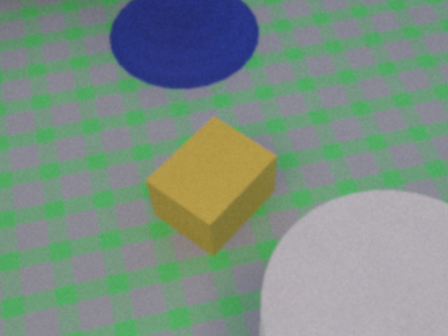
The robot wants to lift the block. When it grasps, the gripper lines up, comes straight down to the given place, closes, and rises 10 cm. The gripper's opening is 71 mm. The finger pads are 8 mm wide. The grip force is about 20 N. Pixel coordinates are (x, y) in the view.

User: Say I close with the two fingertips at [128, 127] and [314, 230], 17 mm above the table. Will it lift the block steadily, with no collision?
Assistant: Yes
